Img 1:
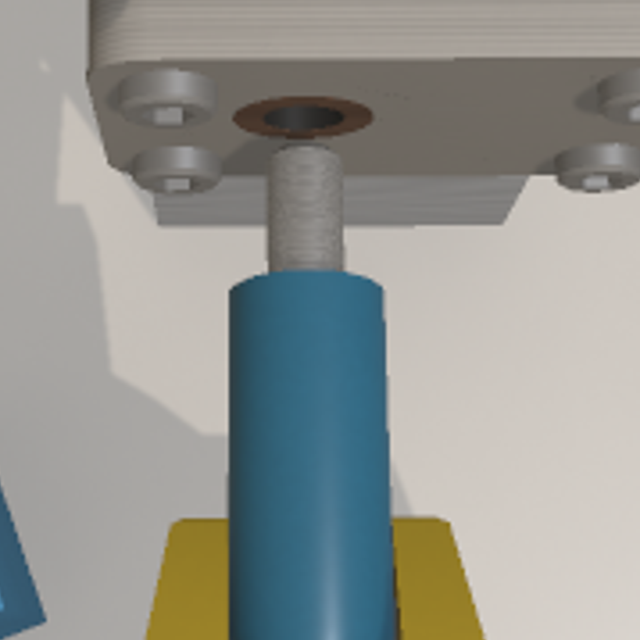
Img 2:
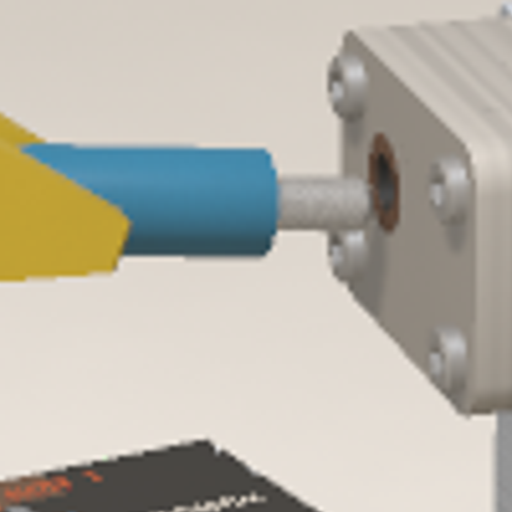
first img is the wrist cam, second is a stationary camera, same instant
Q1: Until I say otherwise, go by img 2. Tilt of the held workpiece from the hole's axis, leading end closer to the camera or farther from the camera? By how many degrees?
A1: Farther, 2°

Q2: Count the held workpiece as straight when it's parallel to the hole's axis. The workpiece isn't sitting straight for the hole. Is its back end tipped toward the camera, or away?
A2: Toward

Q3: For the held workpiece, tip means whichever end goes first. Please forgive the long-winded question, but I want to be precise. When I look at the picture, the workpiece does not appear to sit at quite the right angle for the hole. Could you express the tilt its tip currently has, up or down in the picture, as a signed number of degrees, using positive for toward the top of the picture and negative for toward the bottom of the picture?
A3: -6°

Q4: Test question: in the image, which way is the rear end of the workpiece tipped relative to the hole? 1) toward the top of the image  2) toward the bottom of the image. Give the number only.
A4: 1

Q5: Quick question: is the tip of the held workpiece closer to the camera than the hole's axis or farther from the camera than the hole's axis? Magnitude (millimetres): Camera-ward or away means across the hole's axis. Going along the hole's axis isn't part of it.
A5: Farther, 0.6 mm

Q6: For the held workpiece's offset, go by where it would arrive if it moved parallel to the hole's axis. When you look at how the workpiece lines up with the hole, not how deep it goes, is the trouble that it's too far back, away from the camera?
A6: Yes

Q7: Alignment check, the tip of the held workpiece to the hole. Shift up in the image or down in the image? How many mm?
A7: Up, 2.0 mm

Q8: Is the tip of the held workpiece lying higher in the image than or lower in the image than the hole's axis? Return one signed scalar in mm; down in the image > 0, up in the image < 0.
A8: 2.0
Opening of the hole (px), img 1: (303, 117)
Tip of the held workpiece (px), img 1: (304, 151)
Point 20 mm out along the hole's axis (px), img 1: (307, 393)
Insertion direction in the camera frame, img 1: [-0.01, -0.96, 0.28]
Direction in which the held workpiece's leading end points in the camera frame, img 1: [0.00, -0.92, 0.39]
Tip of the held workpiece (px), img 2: (366, 205)
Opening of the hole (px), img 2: (384, 183)
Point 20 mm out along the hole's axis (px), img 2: (192, 201)
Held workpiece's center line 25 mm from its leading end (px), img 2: (125, 201)
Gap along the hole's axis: 1.9 mm
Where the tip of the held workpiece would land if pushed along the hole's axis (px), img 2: (385, 203)
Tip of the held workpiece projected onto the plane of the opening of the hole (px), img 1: (303, 126)

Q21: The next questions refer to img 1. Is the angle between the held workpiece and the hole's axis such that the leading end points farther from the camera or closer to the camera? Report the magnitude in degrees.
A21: Farther, 6°
